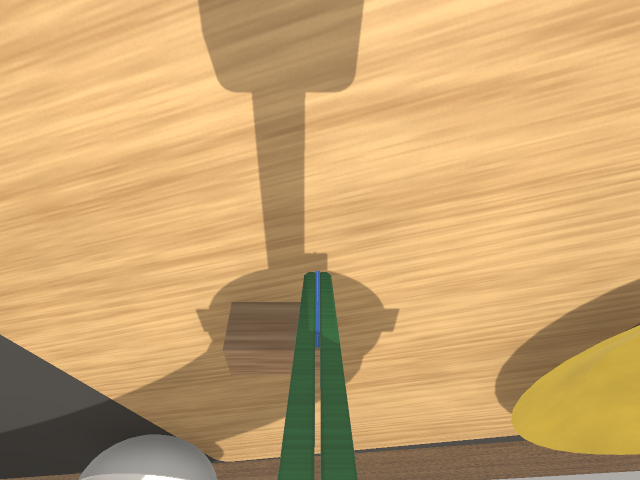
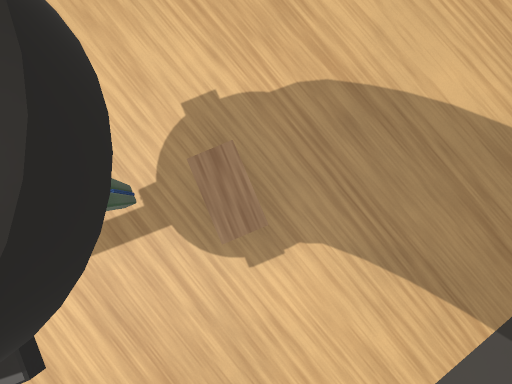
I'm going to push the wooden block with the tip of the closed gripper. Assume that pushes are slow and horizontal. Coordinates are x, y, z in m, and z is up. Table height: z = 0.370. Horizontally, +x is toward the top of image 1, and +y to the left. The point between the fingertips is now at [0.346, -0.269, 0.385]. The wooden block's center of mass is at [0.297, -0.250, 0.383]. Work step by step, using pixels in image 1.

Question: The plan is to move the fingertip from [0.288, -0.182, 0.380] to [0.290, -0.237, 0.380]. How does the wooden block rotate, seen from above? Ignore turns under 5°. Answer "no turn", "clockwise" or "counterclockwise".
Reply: Center of mass: [278, 338]
Path: [147, 342] to [255, 339]
Looking along the push, its line passes 0.006 m right of the center of mass.
Pushing on the right turns it counterclockwise.
Answer: counterclockwise
